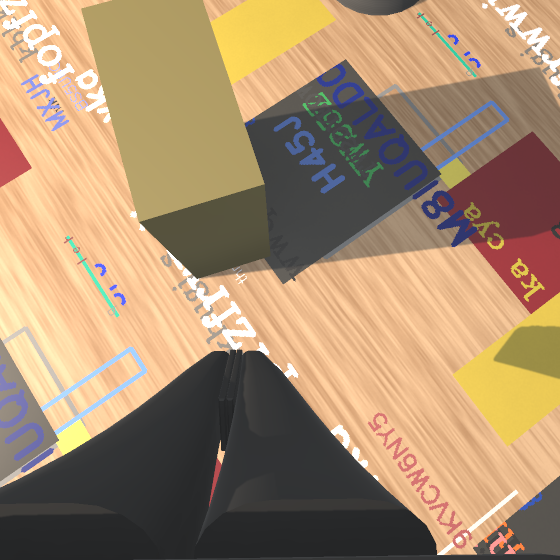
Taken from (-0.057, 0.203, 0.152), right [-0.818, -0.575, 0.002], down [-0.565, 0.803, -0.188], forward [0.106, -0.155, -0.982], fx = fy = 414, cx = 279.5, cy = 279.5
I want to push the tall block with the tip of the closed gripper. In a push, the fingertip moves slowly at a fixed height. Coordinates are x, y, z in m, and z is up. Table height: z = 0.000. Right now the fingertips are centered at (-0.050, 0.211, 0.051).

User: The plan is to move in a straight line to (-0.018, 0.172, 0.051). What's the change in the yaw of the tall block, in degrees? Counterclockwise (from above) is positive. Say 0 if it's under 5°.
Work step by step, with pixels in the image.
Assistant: The push goes from (237, 371) to (224, 172).
In the image, it goes mostly up.
The center of mass is at (196, 159). Projected to the push's height, it's at (183, 127).
The push's line passes right of the center of mass.
Pushing up, right of the center of mass, turns it counterclockwise.
Answer: 7

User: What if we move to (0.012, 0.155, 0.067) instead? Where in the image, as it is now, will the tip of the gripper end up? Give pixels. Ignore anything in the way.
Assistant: (157, 16)

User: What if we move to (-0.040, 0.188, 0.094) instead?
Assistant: (246, 207)

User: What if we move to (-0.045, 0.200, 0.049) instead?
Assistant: (248, 320)

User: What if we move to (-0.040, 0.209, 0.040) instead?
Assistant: (215, 340)

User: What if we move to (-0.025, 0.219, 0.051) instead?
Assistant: (131, 336)

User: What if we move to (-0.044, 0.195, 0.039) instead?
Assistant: (258, 306)
